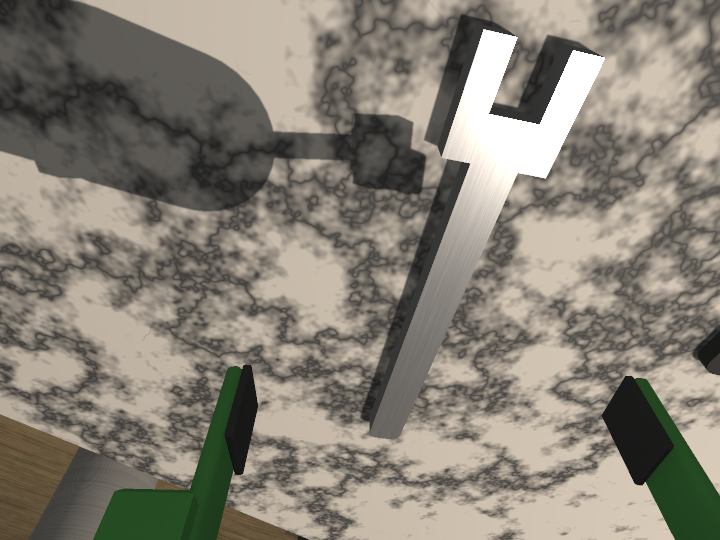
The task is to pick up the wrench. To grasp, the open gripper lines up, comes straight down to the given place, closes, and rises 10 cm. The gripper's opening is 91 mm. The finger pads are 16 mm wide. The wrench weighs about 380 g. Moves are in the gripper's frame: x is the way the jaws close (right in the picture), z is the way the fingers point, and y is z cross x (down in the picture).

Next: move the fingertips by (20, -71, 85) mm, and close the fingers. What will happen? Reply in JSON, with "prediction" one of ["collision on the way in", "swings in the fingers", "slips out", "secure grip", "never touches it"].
{"prediction": "swings in the fingers"}

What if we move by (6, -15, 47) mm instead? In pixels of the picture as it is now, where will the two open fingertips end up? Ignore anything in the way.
(297, 235) and (581, 244)
